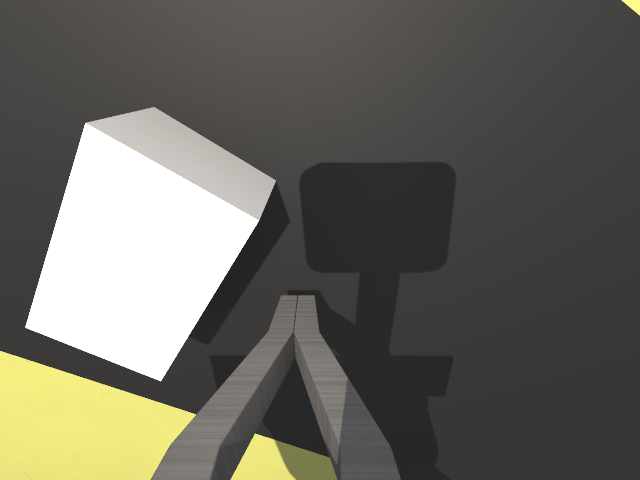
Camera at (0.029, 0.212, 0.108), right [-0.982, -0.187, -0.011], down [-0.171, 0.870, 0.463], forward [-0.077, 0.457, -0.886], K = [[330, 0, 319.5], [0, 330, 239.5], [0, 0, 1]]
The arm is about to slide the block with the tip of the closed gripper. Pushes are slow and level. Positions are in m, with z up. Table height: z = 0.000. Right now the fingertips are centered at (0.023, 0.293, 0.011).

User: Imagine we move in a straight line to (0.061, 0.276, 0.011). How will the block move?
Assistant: It slides along with almost no turn.
